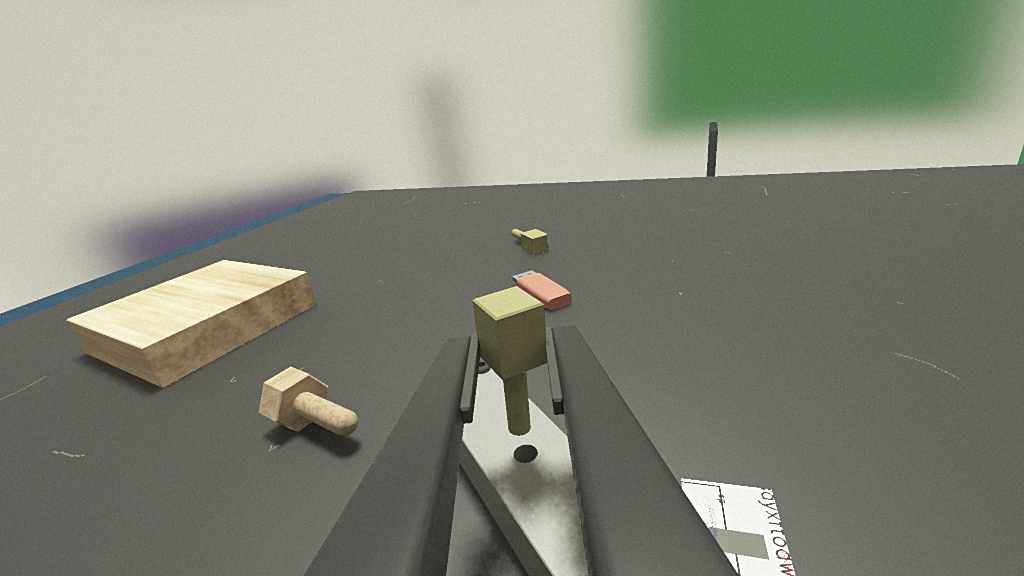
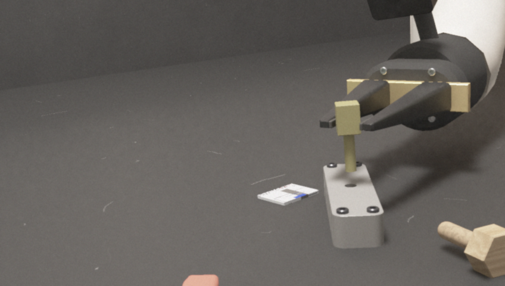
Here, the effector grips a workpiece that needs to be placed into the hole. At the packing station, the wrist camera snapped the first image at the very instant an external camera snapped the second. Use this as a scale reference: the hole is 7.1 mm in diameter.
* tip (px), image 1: [519, 427]
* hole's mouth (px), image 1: [525, 453]
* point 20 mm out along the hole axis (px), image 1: [517, 397]
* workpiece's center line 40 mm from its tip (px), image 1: [507, 300]
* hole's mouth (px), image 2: [350, 185]
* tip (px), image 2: [351, 170]
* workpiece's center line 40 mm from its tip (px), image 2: [346, 102]
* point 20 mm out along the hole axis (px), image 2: [349, 152]
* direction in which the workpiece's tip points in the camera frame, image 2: [0.09, 0.97, 0.21]
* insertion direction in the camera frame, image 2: [0.06, 0.97, 0.23]
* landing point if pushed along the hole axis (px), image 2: [351, 186]
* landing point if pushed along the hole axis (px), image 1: [523, 452]

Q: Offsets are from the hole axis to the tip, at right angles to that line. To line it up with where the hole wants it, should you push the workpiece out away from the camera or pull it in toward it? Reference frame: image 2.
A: Push out

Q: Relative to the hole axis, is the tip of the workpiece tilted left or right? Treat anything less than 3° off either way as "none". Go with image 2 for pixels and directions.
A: none

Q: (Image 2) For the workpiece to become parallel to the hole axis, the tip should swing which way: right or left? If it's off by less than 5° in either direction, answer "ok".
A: ok

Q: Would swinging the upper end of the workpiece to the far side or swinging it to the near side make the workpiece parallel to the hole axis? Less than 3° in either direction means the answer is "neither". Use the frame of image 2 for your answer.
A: neither

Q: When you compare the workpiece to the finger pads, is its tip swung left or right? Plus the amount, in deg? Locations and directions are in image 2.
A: right, 2°
